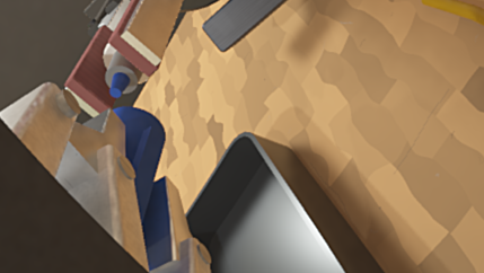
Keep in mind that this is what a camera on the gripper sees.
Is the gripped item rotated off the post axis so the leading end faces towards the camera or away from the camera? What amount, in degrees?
0.0°
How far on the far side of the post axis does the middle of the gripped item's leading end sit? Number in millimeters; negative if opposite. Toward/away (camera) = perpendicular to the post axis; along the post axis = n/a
-13.7
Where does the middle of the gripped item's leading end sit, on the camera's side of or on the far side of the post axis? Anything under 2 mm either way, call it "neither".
Camera's side
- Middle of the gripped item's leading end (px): [134, 131]
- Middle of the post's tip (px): [115, 92]
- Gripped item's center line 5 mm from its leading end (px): [129, 144]
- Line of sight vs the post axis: 39.1°
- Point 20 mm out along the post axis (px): [96, 134]
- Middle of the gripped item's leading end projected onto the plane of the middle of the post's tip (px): [156, 69]
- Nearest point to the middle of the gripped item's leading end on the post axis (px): [87, 153]
